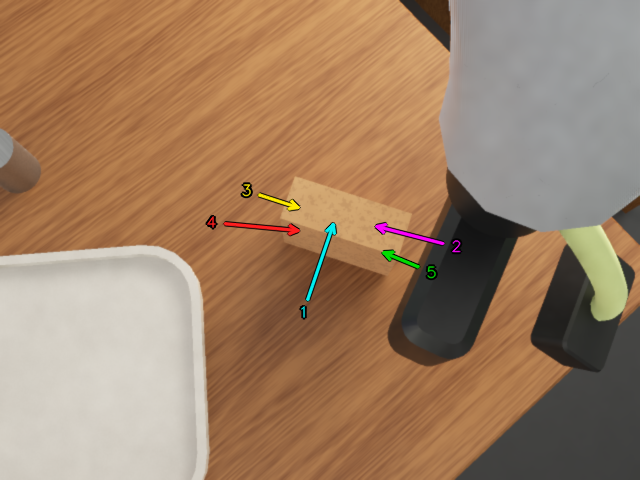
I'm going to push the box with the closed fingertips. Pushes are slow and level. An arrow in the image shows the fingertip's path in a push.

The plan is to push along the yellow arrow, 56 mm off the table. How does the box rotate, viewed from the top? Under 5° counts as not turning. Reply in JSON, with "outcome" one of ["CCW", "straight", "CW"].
{"outcome": "straight"}

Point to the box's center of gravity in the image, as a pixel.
(343, 228)
